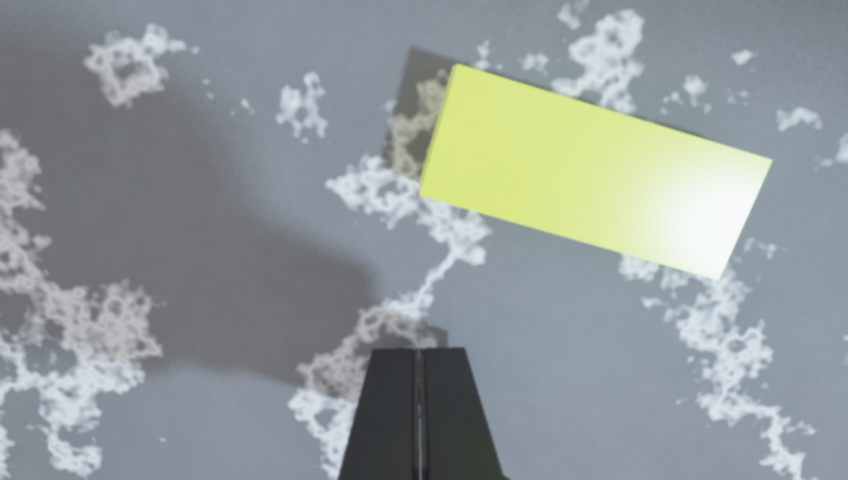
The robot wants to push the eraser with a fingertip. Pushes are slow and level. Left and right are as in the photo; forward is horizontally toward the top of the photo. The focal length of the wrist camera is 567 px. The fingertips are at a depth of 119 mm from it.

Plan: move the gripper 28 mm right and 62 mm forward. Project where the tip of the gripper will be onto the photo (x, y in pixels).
(572, 80)

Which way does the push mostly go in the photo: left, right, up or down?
up

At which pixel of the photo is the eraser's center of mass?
(584, 172)

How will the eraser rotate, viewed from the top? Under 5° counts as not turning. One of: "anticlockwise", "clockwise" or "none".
clockwise
